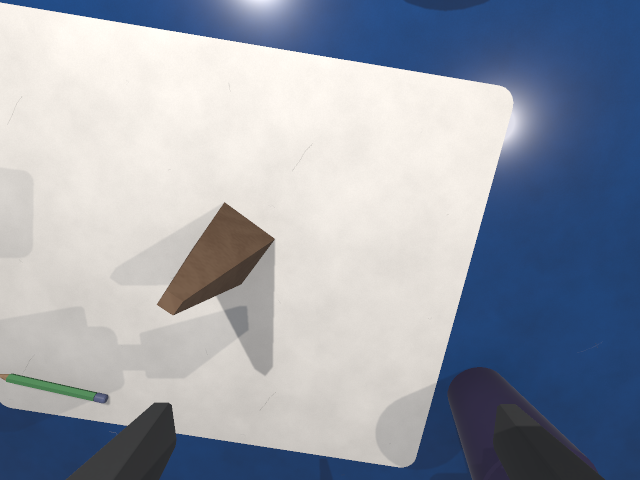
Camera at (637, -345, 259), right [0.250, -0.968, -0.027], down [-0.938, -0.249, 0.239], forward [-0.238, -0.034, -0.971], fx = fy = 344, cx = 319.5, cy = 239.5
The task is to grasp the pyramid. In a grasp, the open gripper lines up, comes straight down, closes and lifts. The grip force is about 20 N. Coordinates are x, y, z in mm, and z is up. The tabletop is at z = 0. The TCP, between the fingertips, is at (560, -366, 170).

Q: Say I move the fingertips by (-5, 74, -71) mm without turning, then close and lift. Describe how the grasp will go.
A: It's held firmly, and lifts cleanly.

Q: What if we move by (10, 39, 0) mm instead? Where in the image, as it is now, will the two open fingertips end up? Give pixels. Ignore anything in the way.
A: (49, 364) and (378, 364)

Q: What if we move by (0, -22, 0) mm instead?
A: (242, 438) and (562, 441)

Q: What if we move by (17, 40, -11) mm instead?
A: (75, 325) and (379, 325)

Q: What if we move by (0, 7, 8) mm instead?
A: (136, 438) and (484, 441)
